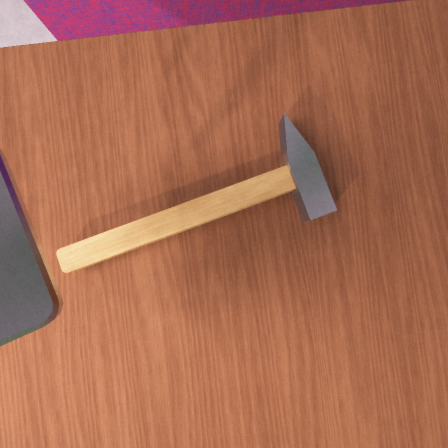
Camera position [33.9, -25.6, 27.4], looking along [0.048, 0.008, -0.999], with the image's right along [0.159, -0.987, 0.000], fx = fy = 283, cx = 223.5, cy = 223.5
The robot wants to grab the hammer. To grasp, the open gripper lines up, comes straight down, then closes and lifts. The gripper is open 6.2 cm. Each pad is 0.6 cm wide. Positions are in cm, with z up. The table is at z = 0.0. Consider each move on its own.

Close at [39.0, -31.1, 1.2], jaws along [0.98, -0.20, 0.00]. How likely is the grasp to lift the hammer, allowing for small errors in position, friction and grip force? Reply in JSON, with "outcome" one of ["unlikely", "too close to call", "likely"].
{"outcome": "unlikely"}

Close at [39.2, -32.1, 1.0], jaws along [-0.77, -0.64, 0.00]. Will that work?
No
